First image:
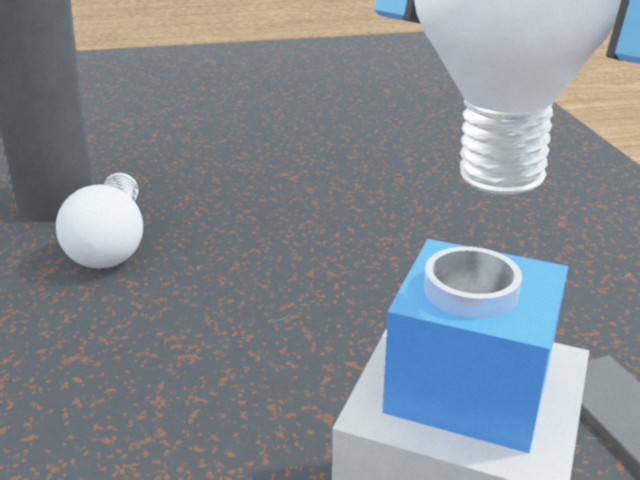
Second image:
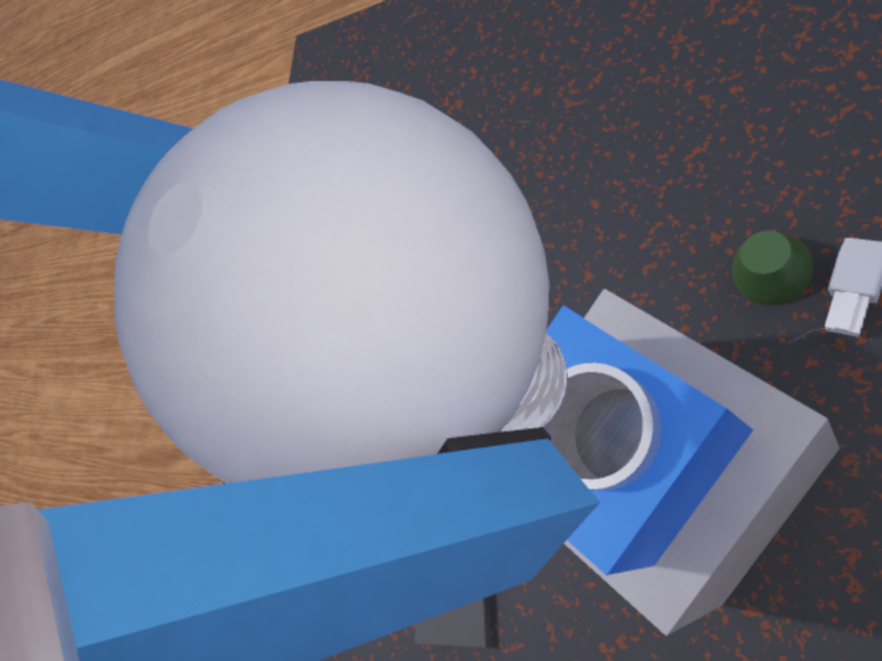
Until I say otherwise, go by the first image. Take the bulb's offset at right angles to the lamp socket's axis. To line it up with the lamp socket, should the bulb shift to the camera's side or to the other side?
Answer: the other side

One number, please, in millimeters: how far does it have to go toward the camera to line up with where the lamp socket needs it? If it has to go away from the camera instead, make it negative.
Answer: -2.5 mm

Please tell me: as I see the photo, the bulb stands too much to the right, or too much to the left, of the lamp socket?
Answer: Too much to the right

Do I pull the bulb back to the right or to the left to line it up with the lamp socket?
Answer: left

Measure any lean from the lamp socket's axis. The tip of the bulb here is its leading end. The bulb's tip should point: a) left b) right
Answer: a

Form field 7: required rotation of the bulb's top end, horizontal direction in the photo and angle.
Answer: Right, 2°

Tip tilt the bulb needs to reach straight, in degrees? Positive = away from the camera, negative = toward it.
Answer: -2°
